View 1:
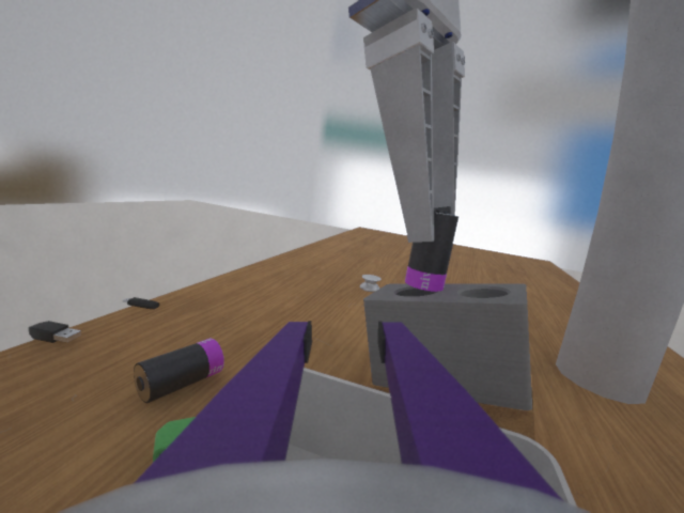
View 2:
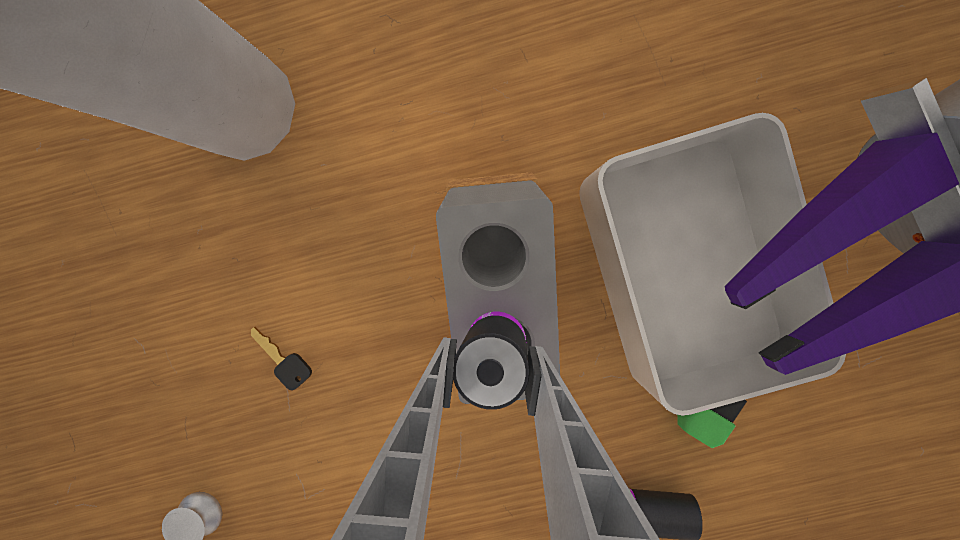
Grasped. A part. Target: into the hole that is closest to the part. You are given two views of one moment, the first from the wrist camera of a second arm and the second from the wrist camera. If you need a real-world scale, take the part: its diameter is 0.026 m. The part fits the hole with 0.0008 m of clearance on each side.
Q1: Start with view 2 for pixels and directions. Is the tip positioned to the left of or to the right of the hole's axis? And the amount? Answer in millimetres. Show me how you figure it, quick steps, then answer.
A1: Tip at (496, 340), hole at (501, 346)
Gap along the axis ≈ 3.4 mm
Pushed straight in, it lands at (496, 336)
Its miss has a component of 4.7 px to the left
Scale that way ≈ 2.2 px/mm
Offset = 4.7 / 2.2 = 2.1 mm
Answer: left, 2.1 mm
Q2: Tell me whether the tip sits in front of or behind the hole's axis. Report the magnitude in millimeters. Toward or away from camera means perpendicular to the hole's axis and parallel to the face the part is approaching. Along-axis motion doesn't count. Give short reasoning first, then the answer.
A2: View 2: tip at (496, 340), hole at (501, 346)
View 1: tip at (423, 285), hole at (416, 291)
Let g be the gap along the axis, d the offset away from view 2's camera, and s the offset to the right in view 2
s ≈ -2.2 mm
In view 2 it looks -2.8 mm out along the axis: 0.47 g + 0.88 d + 0.01 s = -2.8
In view 1 it looks 3.4 mm out along the axis: 0.97 g + 0.07 d - 0.22 s = 3.4
Solving: g = 3.4 mm, d = -5.0 mm
Answer: in front, 5.0 mm
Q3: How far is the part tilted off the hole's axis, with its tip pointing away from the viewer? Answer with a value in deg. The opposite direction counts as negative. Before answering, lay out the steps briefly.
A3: If it were straight, the part would be seen about 27° from end-on
It's seen about 12° from end-on
Its tail end leans 27 - 12 = 15° toward the viewer, so its tip points away from the viewer
Answer: +15
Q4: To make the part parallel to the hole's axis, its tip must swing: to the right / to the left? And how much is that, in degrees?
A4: left, 3°
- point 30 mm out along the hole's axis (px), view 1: (412, 247)
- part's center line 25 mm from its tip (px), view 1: (431, 249)
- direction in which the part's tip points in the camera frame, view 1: [-0.15, 0.97, 0.20]
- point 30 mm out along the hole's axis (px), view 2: (504, 382)
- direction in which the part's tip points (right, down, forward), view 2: [0.08, -0.05, 1.00]
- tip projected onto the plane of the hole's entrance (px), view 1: (424, 290)
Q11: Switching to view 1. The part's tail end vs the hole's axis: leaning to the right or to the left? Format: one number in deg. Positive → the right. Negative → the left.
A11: +16
